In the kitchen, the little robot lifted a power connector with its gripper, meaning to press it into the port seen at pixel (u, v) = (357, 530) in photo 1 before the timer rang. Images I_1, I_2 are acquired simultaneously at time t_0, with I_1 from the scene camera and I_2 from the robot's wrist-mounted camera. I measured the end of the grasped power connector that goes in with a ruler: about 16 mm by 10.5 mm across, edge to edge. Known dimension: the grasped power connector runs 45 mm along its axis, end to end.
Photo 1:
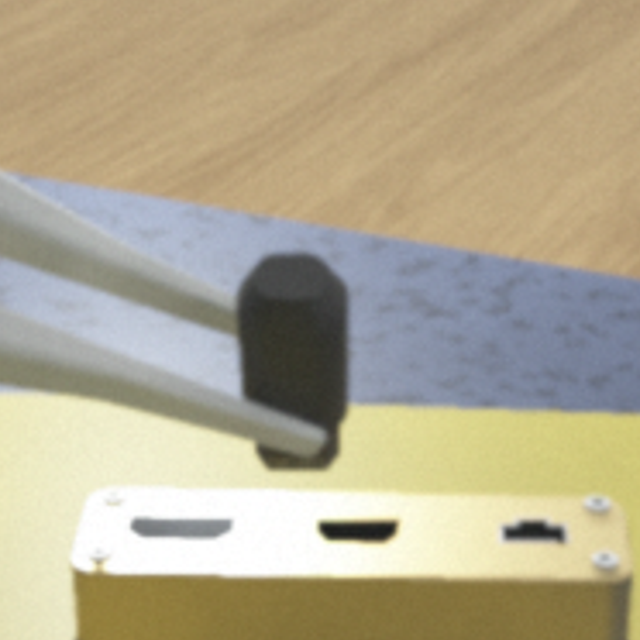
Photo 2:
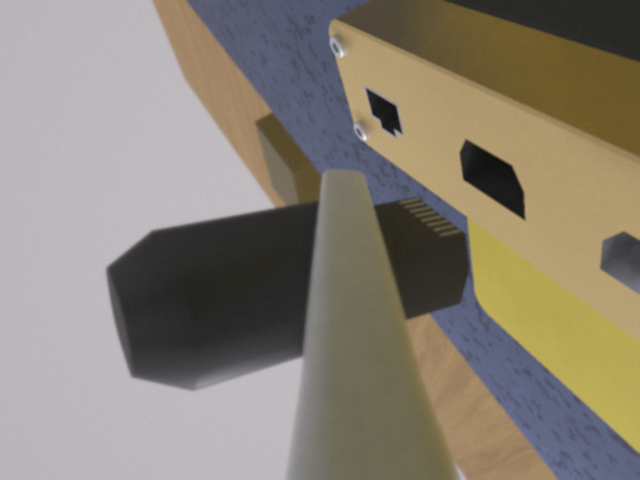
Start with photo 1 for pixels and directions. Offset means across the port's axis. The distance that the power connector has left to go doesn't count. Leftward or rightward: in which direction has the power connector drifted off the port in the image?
Leftward

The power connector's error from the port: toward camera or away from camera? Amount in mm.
Toward camera, 5.0 mm.

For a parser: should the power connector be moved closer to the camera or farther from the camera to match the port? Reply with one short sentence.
It should be moved farther from the camera.

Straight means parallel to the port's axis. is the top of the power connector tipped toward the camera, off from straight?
yes

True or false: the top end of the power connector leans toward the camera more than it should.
True
